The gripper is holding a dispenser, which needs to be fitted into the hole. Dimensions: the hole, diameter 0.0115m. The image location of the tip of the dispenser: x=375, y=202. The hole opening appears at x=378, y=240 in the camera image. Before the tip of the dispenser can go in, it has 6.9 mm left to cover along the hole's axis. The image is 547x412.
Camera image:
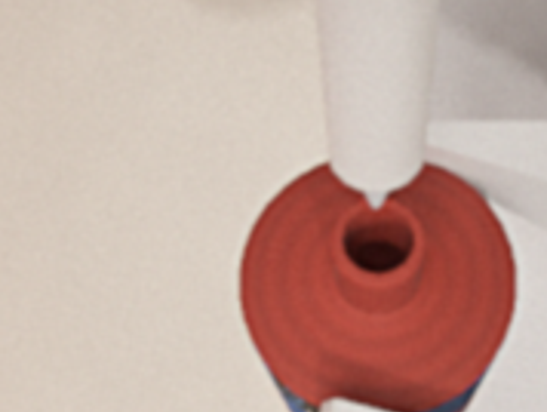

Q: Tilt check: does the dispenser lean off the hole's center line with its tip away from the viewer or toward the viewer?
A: Toward
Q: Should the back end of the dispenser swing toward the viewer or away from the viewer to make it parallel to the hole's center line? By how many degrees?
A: Toward, 4°
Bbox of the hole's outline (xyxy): [341, 206, 414, 274]
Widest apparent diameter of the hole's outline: 73 px
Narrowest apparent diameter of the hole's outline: 68 px
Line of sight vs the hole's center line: 18°
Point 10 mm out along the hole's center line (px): x=378, y=219
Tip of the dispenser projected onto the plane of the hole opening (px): x=375, y=217
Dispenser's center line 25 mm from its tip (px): x=376, y=126
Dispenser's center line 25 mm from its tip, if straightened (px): x=375, y=136
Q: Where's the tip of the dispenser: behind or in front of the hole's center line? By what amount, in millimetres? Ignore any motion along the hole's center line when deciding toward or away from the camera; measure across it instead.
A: Behind, 3.8 mm
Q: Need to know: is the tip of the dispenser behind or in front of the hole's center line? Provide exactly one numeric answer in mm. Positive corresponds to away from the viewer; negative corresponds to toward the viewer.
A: 3.8
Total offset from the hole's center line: 3.8 mm
